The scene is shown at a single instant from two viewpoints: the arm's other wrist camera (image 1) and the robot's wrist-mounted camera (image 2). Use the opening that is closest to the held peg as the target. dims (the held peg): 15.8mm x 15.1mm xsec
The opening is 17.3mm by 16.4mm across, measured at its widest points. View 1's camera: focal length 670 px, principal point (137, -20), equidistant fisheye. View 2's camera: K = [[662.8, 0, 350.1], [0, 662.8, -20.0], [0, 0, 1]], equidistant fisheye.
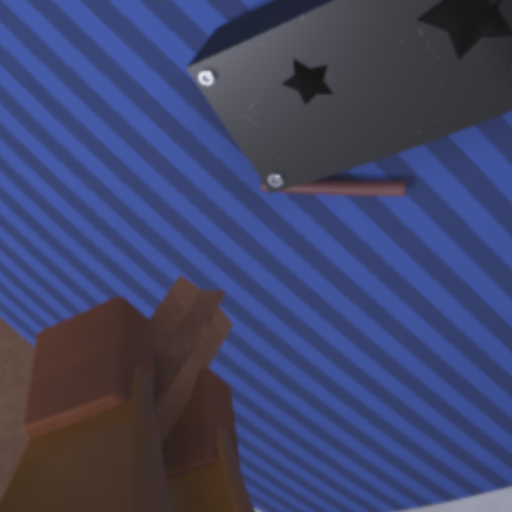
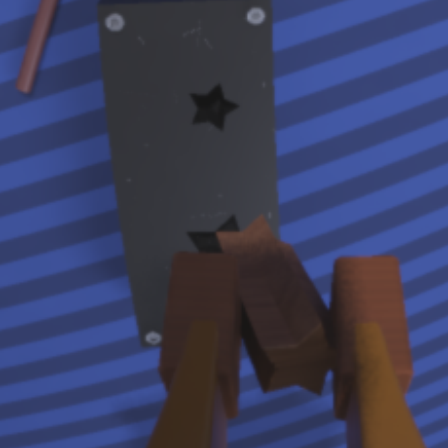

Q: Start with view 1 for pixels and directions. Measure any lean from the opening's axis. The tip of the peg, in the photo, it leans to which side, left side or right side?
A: right
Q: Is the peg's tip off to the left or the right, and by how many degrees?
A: The right, 4°
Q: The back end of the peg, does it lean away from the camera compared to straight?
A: No
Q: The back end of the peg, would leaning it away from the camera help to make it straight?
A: Yes
